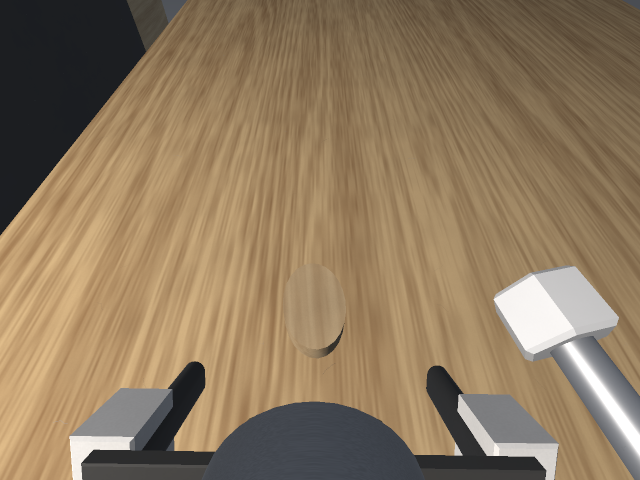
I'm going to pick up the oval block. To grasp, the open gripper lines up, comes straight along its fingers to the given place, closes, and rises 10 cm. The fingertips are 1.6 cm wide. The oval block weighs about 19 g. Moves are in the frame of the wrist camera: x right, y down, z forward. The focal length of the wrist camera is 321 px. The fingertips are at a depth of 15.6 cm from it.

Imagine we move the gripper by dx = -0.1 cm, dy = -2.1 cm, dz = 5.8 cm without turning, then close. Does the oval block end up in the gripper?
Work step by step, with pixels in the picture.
Open fingertips: (234, 308) and (395, 310)
Their height above the table: 1.1 cm
Way in: clear.
The fingers overlap it by 1.6 cm from their tips.
Width at the pads: 4.0 cm
Once gripped, the pads press on it head-on.
Weight: about 19 g
Center of mass: (314, 308)
The pads can hold that.
Answer: Yes.

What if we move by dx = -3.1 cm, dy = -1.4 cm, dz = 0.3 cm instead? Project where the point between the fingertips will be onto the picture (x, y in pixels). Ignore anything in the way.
(252, 348)

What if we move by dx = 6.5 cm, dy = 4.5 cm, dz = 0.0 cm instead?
(450, 470)

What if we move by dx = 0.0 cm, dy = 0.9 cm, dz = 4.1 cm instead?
(316, 364)
